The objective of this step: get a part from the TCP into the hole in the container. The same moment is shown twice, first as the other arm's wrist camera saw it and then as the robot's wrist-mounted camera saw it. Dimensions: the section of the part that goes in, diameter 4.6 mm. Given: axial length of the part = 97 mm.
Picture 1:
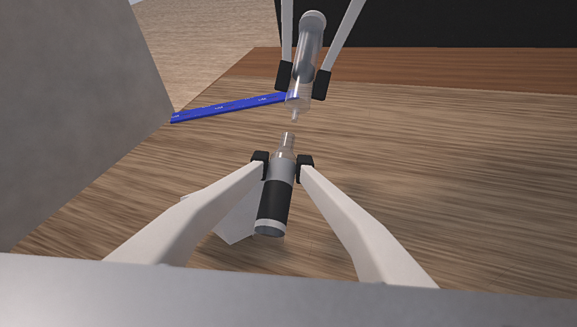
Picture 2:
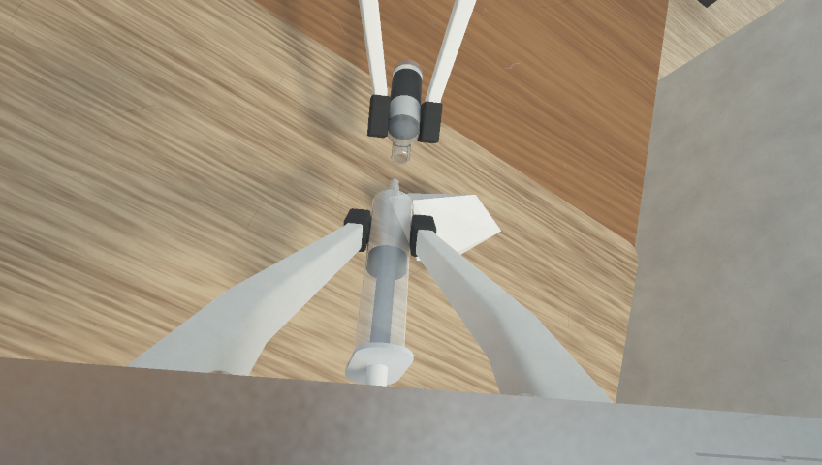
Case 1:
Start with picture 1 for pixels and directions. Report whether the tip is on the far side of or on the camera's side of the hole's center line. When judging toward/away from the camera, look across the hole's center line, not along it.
far side

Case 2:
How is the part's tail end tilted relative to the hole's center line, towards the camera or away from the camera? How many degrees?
towards, 2.2°

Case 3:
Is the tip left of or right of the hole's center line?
right

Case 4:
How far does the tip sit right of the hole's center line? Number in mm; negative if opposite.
+1.7
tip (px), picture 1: (294, 121)
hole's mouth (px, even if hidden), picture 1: (288, 136)
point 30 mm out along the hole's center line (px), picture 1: (295, 99)
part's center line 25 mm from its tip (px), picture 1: (300, 91)
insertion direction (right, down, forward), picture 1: [-0.16, 0.83, -0.53]
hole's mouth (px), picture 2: (400, 158)
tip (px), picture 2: (394, 181)
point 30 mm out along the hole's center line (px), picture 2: (396, 211)
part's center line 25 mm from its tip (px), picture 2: (390, 227)
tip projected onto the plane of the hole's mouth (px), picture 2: (396, 160)
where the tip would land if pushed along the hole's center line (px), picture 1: (290, 137)
